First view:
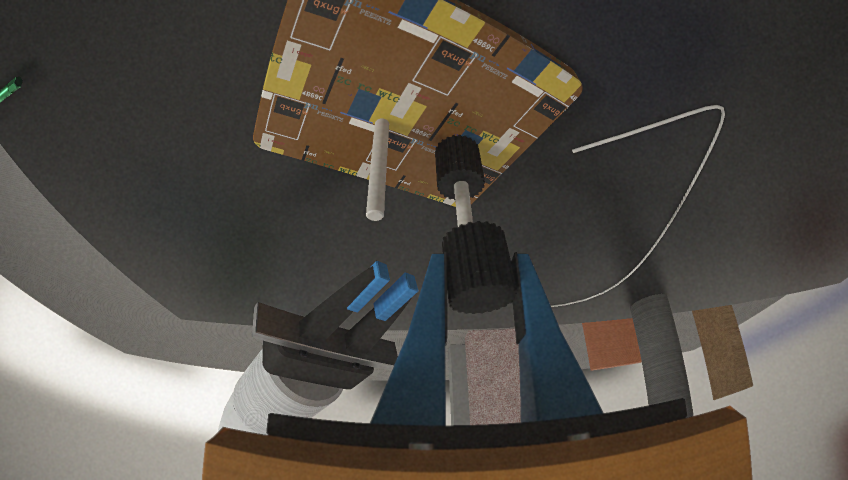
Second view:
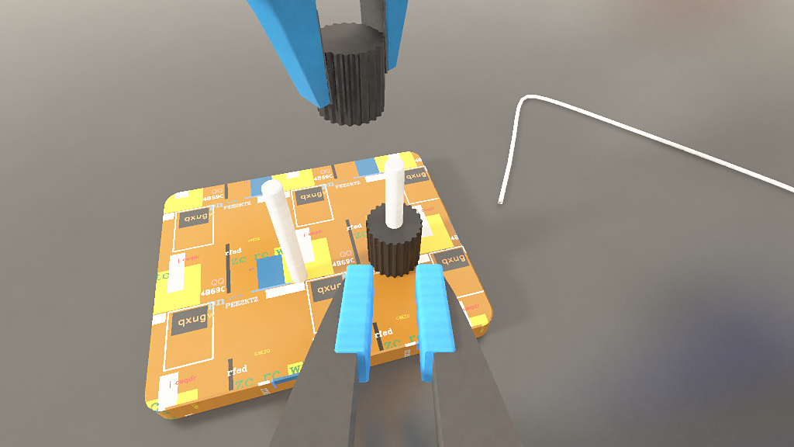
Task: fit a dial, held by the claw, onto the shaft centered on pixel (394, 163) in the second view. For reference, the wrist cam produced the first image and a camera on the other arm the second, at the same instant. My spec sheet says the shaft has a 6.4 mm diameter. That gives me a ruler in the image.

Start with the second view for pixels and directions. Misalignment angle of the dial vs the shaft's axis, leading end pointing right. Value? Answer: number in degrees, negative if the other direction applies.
-1
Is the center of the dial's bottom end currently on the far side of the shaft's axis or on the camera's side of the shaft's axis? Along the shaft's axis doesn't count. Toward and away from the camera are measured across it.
far side
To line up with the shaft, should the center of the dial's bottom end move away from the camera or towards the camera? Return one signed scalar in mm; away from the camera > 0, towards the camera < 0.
-14
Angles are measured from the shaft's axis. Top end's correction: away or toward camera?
toward
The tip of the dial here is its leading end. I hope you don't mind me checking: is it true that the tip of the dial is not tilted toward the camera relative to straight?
No
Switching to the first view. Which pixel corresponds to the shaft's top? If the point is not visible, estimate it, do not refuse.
[467, 241]
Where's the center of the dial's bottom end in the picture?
[473, 240]
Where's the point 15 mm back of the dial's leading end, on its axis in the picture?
[480, 279]
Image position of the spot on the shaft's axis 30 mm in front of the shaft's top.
[474, 313]
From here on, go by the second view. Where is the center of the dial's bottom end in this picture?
[351, 107]
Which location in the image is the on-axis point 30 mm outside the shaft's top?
[395, 78]
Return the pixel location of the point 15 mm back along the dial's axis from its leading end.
[348, 62]
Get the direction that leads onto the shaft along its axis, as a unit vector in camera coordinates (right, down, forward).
[-0.01, 0.64, 0.77]
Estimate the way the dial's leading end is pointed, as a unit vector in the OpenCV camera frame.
[-0.03, 0.68, 0.73]
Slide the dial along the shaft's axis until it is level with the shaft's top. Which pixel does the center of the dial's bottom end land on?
[353, 136]
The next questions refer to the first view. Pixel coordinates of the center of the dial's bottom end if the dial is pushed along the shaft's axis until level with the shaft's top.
[470, 212]
